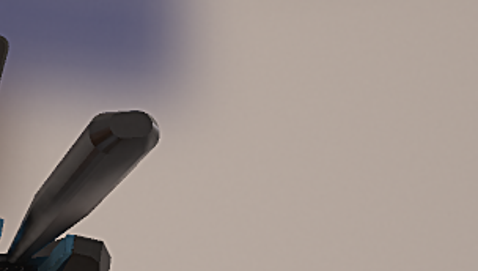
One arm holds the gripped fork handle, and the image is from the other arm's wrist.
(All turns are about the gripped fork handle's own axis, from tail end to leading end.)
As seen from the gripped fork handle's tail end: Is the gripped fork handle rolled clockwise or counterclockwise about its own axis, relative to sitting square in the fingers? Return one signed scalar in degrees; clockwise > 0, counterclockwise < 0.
19
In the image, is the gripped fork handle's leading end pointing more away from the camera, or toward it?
Toward
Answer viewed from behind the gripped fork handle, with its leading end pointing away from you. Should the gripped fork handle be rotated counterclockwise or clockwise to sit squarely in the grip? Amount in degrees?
Counterclockwise, 19 deg
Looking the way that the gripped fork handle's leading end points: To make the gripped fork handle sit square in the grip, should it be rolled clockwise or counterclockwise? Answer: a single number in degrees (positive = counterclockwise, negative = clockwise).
19
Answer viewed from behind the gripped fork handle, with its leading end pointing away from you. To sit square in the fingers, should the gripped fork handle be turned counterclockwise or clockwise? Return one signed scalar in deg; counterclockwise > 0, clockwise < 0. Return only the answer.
19
